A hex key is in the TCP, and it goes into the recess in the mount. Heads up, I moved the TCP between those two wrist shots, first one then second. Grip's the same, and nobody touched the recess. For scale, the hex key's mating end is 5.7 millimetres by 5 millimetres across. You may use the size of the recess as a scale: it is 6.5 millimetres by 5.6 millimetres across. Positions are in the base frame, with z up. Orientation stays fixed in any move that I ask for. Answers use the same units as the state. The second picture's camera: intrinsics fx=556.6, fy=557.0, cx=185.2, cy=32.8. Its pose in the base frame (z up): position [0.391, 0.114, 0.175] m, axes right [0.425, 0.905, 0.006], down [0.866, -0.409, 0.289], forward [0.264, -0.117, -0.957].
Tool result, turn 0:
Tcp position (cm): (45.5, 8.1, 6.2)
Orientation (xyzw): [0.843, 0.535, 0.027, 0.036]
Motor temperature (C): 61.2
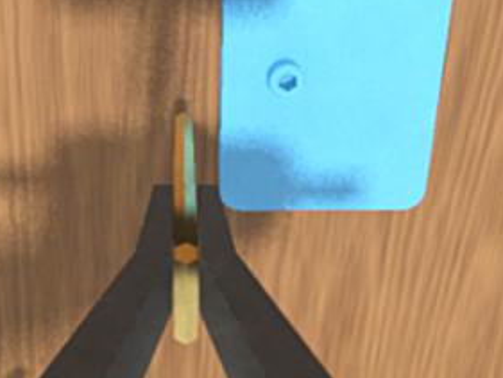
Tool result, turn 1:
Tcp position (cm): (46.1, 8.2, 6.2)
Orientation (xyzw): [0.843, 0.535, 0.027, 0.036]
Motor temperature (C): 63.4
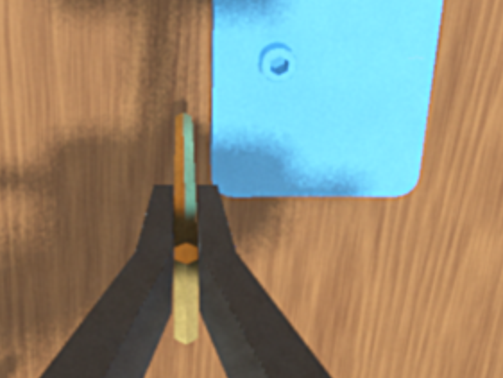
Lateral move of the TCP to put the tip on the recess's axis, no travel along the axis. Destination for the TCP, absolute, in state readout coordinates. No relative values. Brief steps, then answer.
Now at (46.1, 8.2, 6.2)
Move by (-0.3, 3.3, 0.0)
x: 46.1 - 0.3 = 45.8
y: 8.2 + 3.3 = 11.5
z: 6.2 + 0.0 = 6.2
So: (45.8, 11.5, 6.2)
